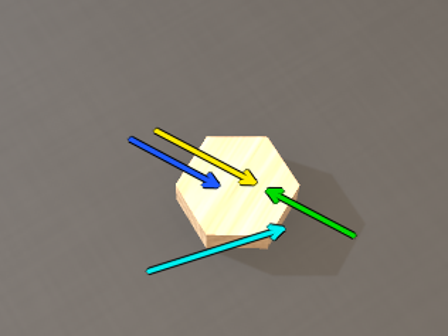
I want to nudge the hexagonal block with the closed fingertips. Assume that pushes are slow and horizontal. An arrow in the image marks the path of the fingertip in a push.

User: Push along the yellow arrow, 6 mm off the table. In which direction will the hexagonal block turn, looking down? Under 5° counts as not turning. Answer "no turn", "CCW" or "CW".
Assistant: CW
